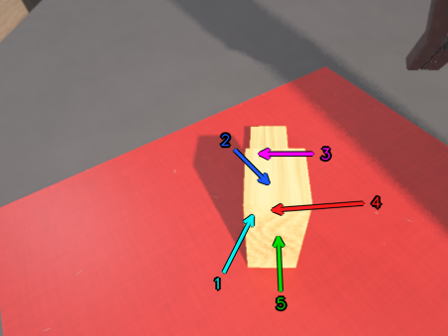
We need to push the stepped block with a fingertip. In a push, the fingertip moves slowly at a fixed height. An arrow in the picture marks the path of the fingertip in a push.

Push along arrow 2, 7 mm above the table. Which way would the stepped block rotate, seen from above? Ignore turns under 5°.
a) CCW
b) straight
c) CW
c
